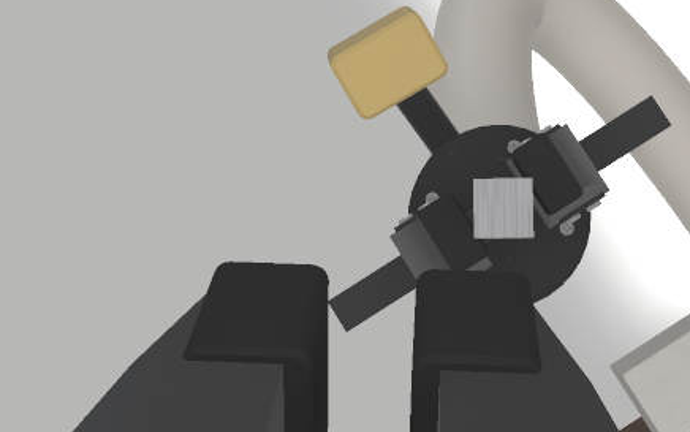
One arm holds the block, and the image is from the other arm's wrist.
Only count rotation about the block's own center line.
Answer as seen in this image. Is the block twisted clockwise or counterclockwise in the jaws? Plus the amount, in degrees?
Clockwise, 32°
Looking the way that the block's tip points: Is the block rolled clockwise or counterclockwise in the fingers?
Counterclockwise
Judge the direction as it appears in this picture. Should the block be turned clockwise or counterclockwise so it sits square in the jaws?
Counterclockwise
